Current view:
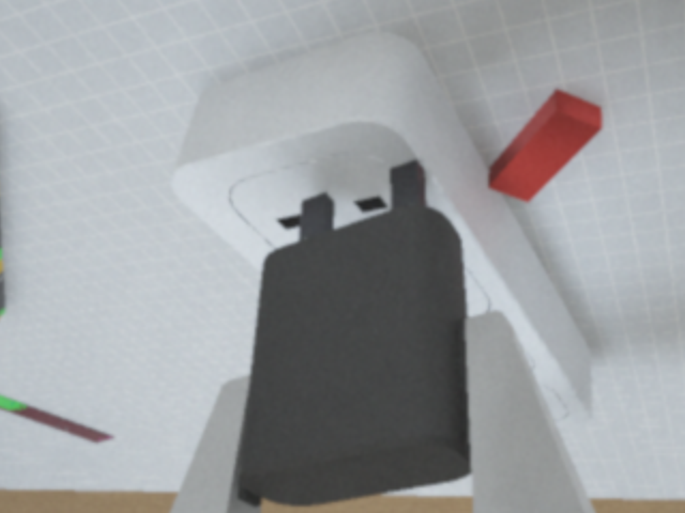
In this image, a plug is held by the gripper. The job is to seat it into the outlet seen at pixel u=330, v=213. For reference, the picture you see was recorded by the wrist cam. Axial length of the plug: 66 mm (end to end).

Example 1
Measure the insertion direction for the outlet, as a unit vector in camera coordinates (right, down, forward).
[0.13, -0.85, 0.51]
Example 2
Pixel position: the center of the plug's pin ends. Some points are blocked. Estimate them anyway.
[361, 184]
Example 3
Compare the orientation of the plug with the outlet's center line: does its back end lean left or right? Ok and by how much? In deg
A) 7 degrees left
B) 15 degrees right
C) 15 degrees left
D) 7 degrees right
D
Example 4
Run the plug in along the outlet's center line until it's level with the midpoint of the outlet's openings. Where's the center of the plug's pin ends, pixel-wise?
[363, 176]
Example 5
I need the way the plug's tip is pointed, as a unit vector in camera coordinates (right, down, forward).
[0.00, -0.83, 0.56]
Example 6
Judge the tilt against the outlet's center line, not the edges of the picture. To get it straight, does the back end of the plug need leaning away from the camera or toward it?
Away from the camera
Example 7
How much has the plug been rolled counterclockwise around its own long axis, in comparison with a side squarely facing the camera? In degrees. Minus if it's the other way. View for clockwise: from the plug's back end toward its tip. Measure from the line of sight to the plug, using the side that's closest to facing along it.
29
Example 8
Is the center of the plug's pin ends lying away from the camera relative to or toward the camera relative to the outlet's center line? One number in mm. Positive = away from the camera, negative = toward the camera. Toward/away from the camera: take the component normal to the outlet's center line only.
-16
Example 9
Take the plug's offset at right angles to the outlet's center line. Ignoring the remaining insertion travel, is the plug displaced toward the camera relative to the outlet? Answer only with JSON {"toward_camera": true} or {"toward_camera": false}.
{"toward_camera": true}
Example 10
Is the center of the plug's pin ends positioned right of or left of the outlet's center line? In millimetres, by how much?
right, 6 mm
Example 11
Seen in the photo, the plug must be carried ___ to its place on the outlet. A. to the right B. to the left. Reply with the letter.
B
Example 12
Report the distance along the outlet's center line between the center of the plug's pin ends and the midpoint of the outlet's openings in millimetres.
2 mm
